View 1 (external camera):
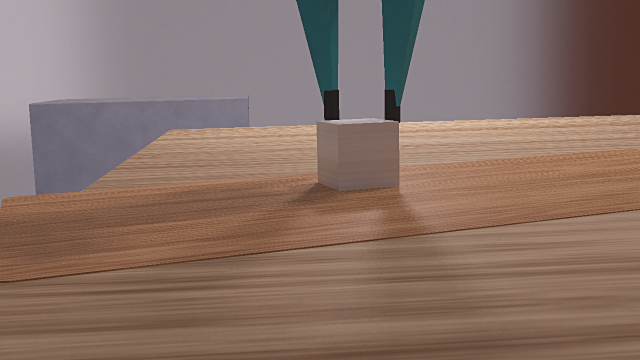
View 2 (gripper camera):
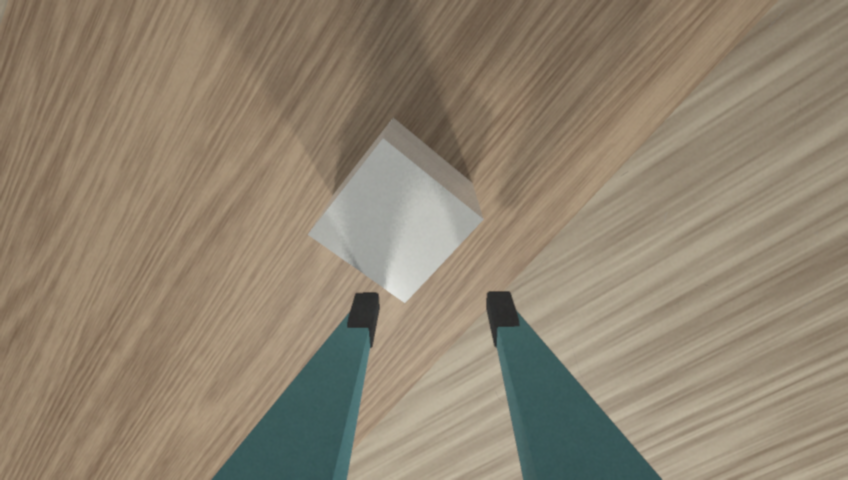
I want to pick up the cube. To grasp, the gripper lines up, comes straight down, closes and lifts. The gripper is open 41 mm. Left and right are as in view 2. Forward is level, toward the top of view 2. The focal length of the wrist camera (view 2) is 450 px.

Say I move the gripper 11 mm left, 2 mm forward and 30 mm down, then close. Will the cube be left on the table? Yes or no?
Yes

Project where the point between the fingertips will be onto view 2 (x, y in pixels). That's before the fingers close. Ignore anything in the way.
(408, 262)

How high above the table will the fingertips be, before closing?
11 mm

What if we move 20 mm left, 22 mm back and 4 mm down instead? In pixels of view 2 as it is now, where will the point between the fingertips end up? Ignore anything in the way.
(382, 340)

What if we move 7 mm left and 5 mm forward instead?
(414, 289)
